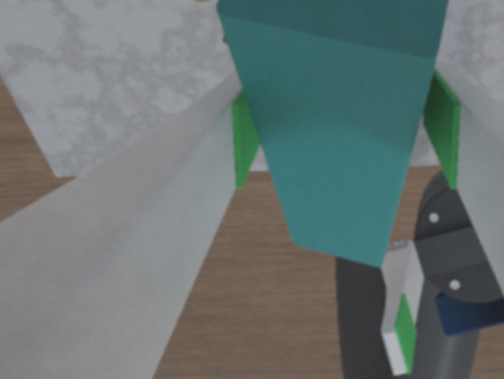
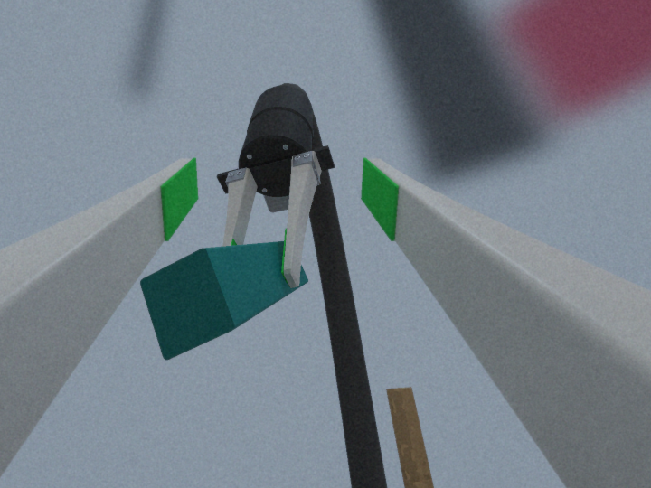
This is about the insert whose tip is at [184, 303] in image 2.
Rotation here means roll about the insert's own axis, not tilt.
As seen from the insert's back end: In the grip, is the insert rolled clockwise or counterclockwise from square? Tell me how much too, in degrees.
clockwise, 14°
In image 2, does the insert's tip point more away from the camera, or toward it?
toward
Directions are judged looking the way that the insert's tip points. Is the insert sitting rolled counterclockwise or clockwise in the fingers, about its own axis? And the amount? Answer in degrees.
clockwise, 14°
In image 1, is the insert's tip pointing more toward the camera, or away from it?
away
